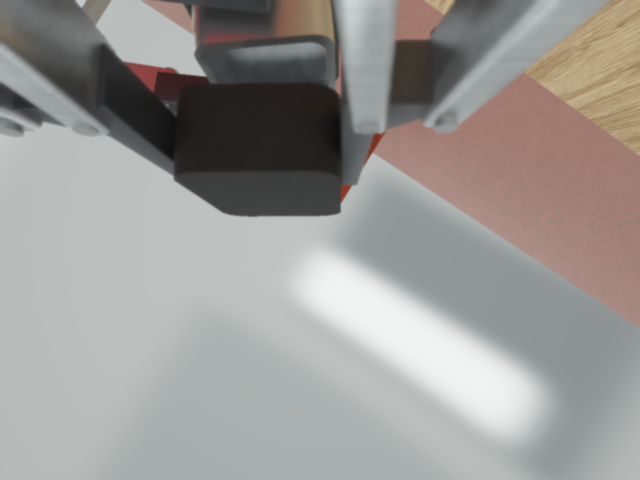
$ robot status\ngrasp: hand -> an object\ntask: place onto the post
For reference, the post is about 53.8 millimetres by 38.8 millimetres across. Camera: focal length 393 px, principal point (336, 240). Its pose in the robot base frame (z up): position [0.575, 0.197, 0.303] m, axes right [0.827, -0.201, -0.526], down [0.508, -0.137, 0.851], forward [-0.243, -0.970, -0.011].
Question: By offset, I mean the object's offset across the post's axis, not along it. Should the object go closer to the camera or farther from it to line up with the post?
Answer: Closer
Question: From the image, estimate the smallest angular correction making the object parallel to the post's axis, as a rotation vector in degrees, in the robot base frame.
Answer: [1, 5, 0]
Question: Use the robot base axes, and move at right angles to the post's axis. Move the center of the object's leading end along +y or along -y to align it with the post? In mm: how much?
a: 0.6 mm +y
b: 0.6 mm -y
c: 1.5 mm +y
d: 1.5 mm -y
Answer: c
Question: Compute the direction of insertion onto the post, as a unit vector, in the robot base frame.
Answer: [-0.60, 0.02, -0.80]
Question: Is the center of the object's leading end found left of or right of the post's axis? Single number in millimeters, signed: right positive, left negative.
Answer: -2.2
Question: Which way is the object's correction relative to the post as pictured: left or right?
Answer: Right
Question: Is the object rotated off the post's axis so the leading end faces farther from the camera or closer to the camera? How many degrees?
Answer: Closer, 1°
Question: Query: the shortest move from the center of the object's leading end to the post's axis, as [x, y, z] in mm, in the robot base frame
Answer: [2.3, 1.5, -1.7]
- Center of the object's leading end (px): (273, 129)
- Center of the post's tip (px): (277, 91)
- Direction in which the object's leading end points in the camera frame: [-0.01, -0.99, 0.13]
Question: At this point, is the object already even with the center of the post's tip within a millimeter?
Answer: No
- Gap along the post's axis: 12.3 mm
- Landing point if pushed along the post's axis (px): (270, 94)
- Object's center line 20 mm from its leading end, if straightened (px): (277, 188)
